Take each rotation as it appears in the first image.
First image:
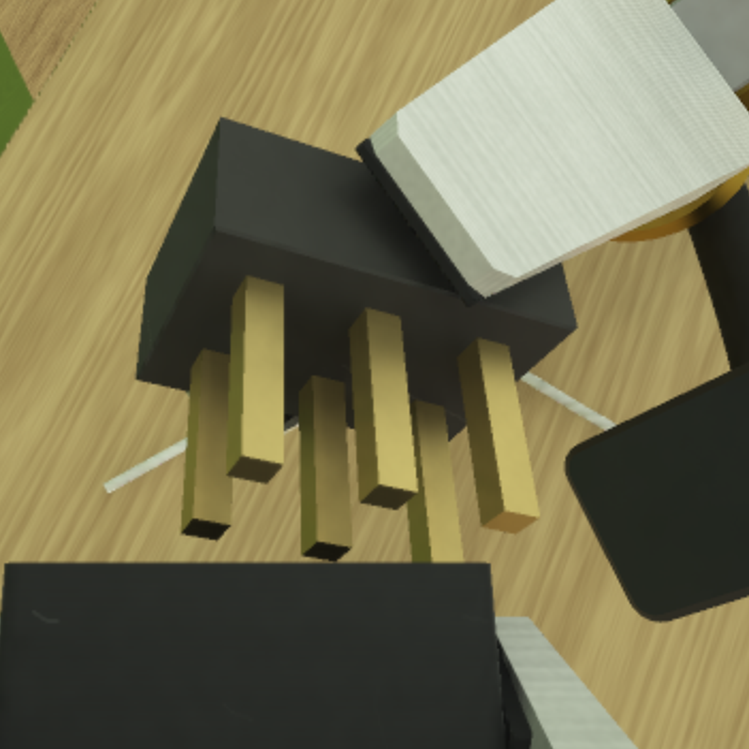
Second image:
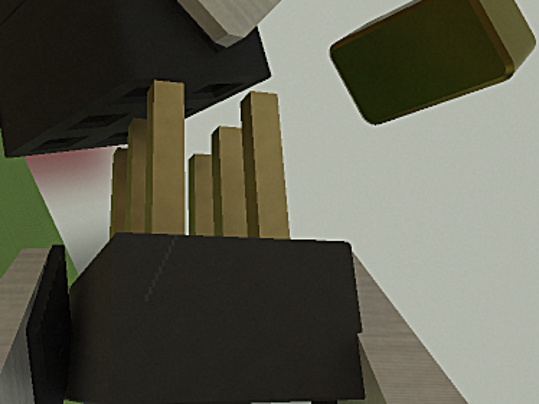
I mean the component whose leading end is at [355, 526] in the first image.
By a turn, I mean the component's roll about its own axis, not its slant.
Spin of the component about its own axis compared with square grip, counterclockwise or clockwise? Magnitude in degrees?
16° counterclockwise
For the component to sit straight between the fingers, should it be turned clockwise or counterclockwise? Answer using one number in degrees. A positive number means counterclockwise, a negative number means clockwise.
-16
